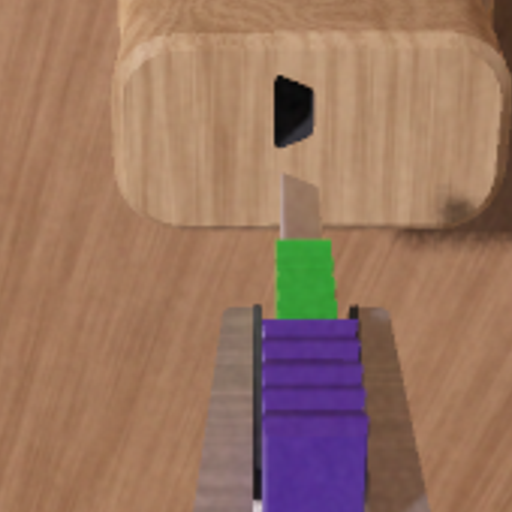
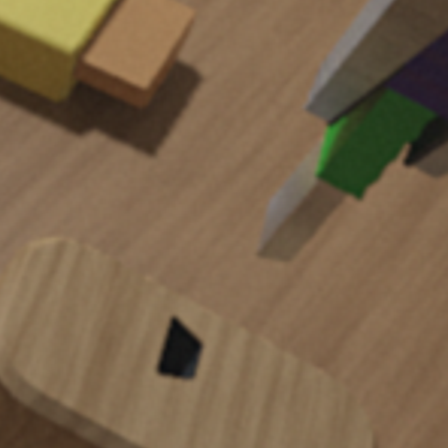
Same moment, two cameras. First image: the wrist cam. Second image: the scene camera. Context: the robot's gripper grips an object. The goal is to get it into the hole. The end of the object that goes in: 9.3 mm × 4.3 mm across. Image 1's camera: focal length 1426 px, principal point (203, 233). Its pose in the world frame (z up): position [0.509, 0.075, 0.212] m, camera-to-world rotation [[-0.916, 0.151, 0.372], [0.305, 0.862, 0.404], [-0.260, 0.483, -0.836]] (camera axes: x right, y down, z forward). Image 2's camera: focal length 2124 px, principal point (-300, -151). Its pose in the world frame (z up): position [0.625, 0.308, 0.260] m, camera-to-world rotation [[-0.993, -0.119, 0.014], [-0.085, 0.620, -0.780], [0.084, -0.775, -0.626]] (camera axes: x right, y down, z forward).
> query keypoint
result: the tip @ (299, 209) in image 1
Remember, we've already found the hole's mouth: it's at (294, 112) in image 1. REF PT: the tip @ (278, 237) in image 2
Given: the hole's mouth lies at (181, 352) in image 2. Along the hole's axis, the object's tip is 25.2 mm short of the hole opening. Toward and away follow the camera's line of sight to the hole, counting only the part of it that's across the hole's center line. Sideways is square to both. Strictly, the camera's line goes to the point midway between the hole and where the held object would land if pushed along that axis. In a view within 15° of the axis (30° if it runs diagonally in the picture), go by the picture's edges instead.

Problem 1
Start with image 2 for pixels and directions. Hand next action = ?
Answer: It's lined up and straight, so guide it straight in.
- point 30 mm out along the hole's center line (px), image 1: (300, 231)
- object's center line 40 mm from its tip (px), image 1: (310, 434)
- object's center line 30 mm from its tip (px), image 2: (412, 78)
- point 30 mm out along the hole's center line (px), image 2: (298, 213)
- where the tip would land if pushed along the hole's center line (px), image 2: (181, 352)
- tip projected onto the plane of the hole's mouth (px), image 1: (294, 112)
